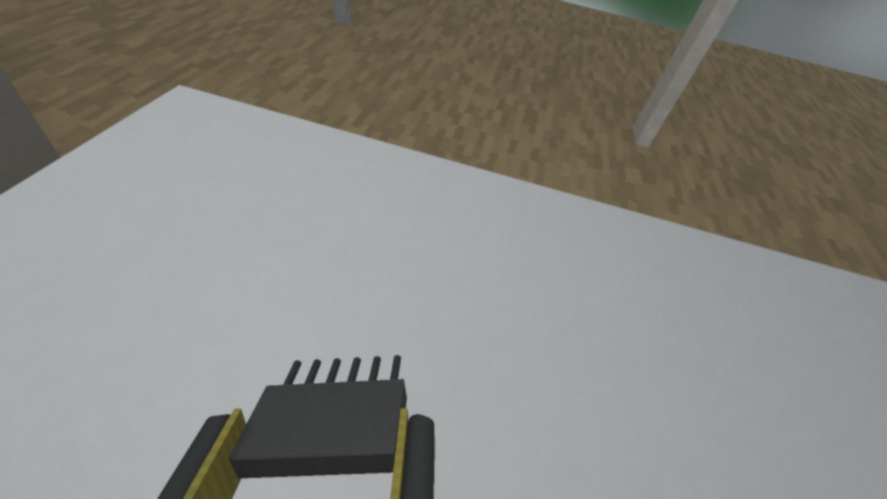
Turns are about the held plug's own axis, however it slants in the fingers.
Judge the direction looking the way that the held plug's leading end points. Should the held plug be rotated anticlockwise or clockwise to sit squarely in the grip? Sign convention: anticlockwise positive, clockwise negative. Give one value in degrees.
-4
